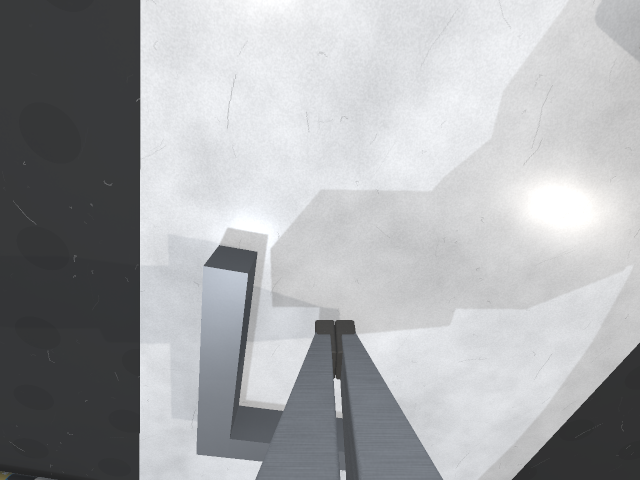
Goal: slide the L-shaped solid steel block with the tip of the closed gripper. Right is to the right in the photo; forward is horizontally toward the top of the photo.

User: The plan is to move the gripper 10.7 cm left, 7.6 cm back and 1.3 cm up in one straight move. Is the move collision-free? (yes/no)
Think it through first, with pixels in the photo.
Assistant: Path of the gripper's tip: [334, 333] to [147, 453]
Height above the table: 0.6 cm to 1.9 cm
After 4.8 cm, a finger hits the L-shaped solid steel block at [235, 383].
Answer: no

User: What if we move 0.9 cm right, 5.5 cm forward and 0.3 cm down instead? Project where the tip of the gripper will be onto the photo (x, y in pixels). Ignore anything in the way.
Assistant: [356, 231]
